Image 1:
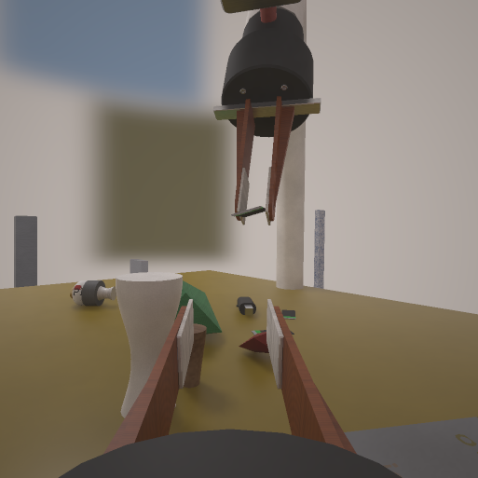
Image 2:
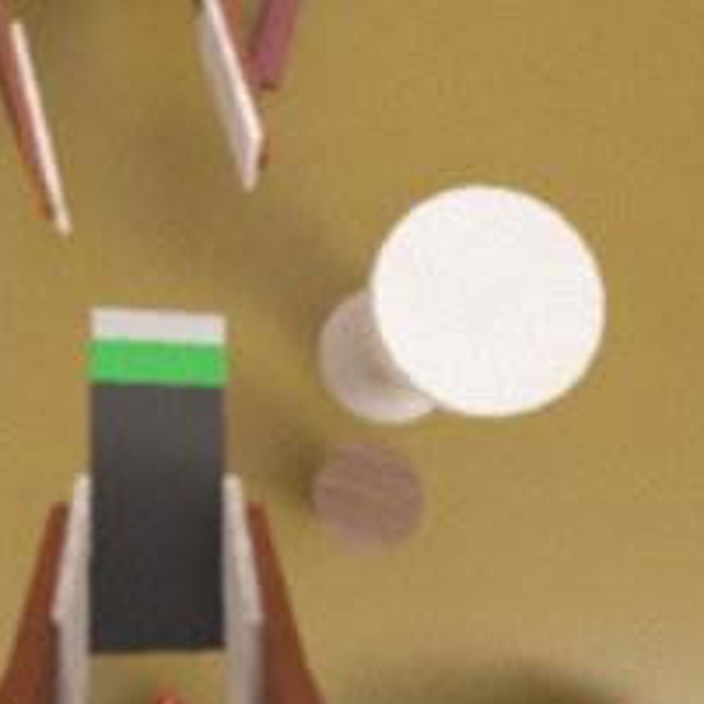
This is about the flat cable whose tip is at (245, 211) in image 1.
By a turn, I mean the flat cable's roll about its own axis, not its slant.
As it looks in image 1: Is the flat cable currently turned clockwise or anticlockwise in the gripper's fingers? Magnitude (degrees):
anticlockwise, 17°
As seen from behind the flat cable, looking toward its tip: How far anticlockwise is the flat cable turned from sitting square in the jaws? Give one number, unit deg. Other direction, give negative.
-17
